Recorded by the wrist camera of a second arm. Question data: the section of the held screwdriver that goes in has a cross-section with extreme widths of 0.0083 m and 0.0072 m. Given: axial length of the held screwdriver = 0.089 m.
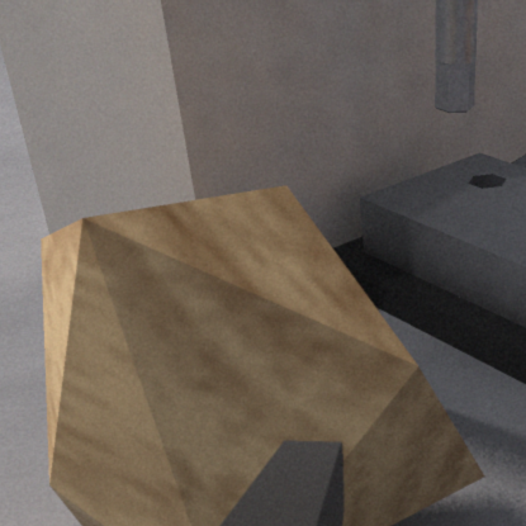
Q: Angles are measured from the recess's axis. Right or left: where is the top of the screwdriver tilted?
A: right

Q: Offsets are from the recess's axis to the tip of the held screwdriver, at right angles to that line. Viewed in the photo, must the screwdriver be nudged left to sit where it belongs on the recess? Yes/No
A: No

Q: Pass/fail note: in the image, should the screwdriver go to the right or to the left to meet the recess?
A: To the right

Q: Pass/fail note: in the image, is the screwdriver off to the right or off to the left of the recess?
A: Off to the left
